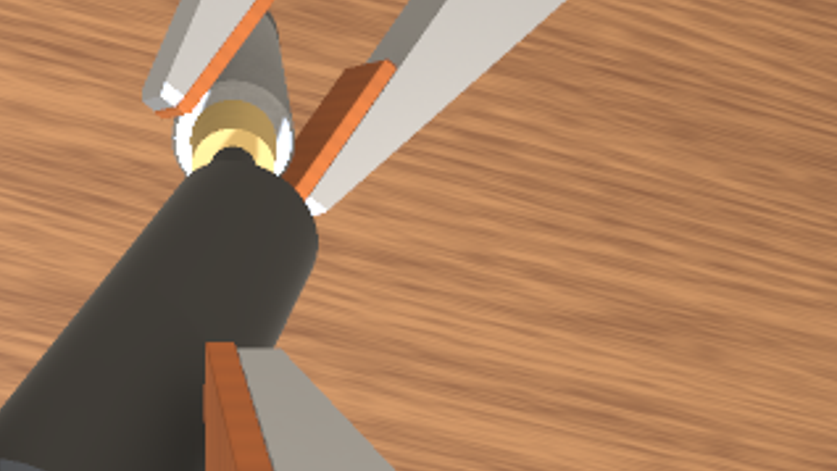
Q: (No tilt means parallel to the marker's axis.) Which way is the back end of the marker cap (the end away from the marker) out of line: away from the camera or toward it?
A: Away from the camera
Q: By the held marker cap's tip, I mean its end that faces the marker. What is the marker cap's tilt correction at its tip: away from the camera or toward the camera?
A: The tip needs 6° away from the camera.
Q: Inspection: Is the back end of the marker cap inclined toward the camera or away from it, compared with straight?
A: The back end is inclined 6° away from the camera.
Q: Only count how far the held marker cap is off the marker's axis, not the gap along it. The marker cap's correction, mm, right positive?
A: -1.0 mm
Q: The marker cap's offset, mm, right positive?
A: 1.0 mm
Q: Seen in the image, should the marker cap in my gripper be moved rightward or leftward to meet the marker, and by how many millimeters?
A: Leftward, 1.0 mm
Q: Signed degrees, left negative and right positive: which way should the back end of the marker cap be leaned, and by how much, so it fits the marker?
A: +17°
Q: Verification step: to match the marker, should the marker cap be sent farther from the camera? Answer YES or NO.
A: YES
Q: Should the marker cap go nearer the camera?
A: No
